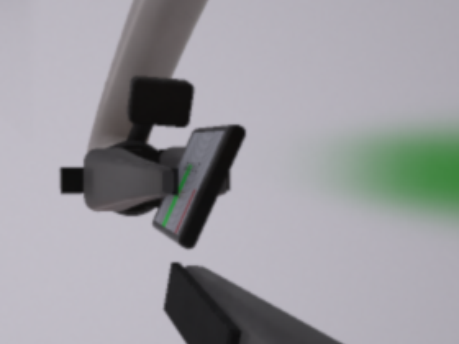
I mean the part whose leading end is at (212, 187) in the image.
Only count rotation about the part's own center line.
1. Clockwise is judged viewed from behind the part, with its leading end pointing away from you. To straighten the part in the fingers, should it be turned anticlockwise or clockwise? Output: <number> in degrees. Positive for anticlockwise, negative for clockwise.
-24
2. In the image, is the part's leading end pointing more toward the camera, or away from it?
Toward
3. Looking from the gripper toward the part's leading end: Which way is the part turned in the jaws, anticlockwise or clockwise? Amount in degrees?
Anticlockwise, 24°
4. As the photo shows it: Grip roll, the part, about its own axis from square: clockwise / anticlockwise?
Clockwise
